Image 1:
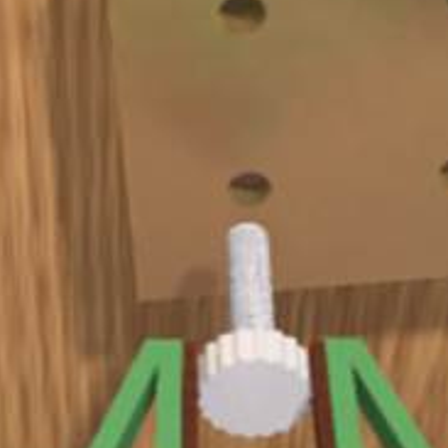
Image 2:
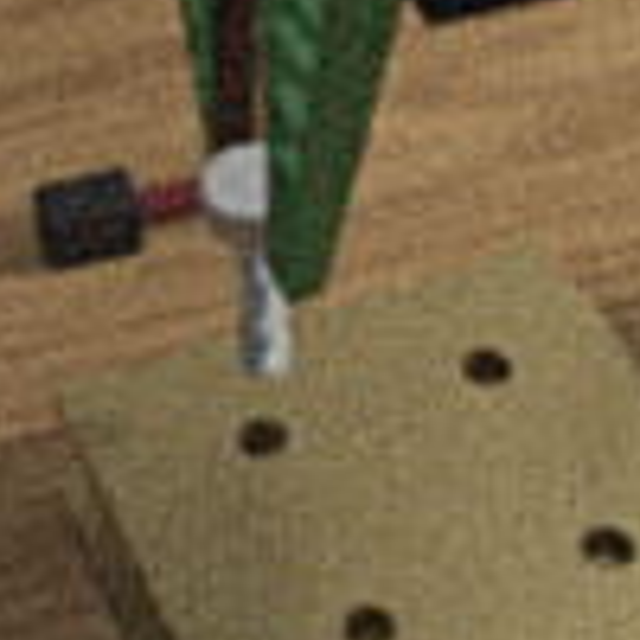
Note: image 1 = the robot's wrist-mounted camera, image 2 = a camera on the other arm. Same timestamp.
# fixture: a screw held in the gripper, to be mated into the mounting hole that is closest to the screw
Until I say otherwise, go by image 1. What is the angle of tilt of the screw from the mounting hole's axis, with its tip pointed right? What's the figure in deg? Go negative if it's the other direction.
3

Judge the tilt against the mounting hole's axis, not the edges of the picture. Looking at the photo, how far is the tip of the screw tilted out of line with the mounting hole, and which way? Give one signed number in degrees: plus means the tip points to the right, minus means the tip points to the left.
3°

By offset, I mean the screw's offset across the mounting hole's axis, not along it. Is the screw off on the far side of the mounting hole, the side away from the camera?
No

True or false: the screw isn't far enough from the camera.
True

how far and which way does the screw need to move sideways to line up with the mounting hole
1 mm right

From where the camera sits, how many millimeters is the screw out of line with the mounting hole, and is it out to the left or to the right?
1 mm, to the left
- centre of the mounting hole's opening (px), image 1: (249, 189)
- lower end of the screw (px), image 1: (246, 238)
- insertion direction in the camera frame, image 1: [-0.05, -0.54, 0.84]
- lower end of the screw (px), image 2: (264, 363)
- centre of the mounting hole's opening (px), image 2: (261, 437)
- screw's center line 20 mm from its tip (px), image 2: (260, 211)
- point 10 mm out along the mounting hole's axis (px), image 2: (261, 368)
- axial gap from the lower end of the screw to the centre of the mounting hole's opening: 9 mm
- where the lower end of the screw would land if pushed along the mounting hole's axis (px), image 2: (264, 428)
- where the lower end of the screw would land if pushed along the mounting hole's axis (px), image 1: (240, 185)

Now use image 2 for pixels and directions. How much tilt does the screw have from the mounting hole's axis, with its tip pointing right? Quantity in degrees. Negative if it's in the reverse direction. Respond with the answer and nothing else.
1

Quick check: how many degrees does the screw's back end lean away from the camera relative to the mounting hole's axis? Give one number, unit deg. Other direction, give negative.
3

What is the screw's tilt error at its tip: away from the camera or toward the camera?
The tip is off by 3° toward the camera.
